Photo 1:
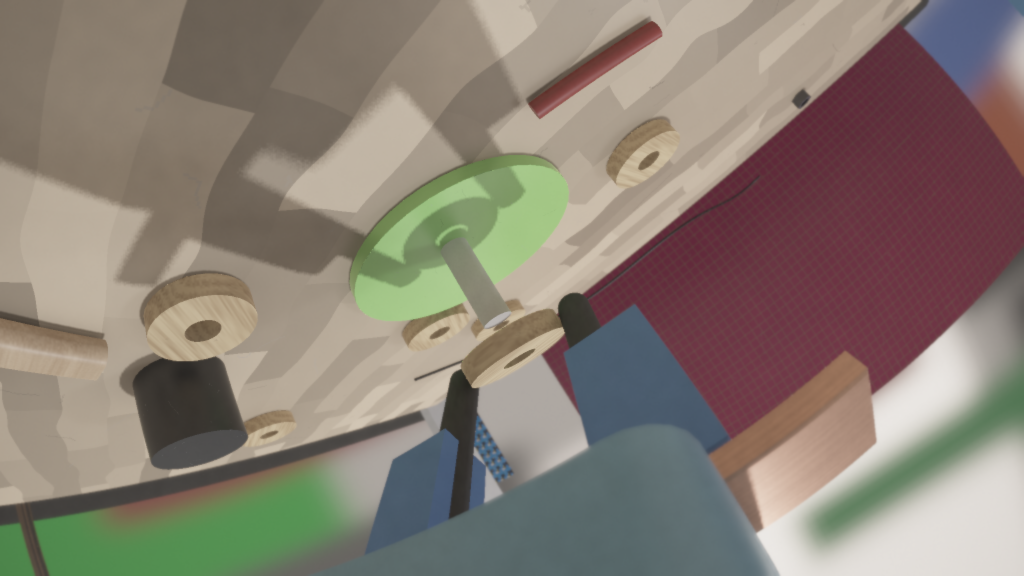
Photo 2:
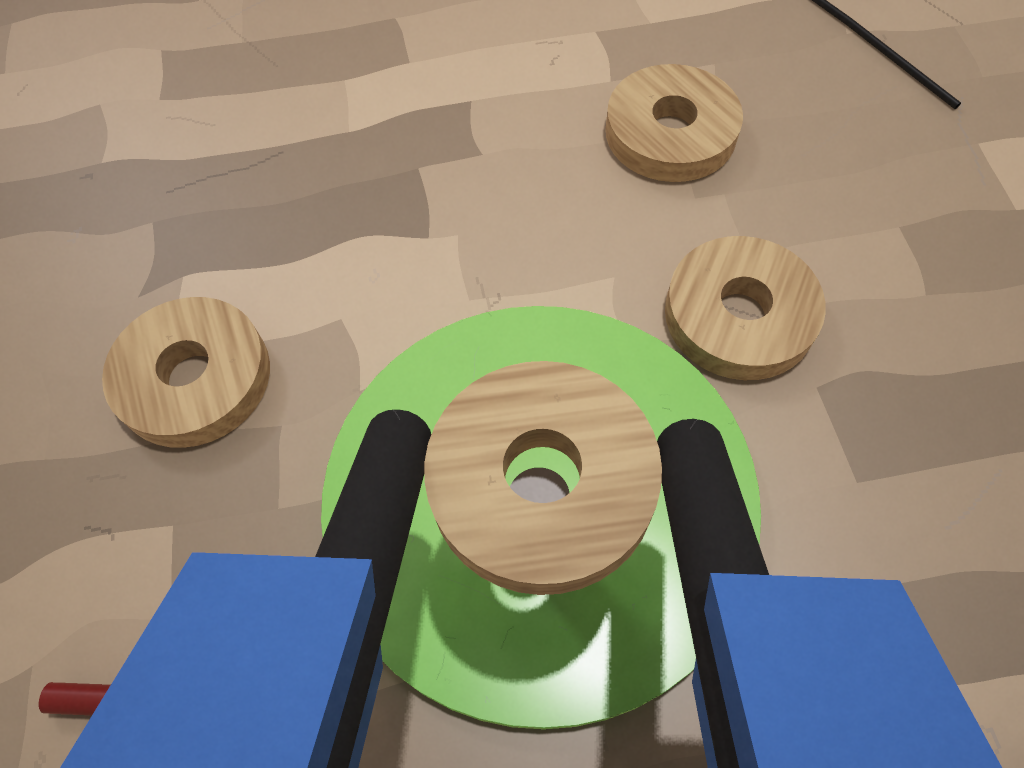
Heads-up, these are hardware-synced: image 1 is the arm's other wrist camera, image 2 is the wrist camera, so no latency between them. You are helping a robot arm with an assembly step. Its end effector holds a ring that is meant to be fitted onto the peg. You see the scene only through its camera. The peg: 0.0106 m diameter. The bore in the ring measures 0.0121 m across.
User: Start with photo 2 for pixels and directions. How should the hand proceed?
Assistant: It's lined up and straight, so slide it straight on.
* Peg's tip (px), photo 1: [497, 320]
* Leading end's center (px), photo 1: [507, 339]
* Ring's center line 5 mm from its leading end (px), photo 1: [515, 352]
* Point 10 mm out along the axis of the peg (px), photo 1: [513, 345]
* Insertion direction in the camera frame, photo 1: [-0.51, -0.80, 0.31]
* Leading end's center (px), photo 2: [542, 481]
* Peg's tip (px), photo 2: [538, 496]
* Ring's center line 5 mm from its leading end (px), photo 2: [542, 470]
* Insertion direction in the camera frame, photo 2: [0.03, 0.45, 0.89]
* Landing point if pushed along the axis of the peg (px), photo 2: [542, 496]
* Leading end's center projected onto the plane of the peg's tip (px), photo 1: [496, 321]
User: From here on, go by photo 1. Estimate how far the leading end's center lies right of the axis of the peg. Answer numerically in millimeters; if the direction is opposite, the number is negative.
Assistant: -0.5
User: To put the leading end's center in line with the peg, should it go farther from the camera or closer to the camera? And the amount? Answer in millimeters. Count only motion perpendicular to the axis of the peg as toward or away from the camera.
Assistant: 0.1 mm closer
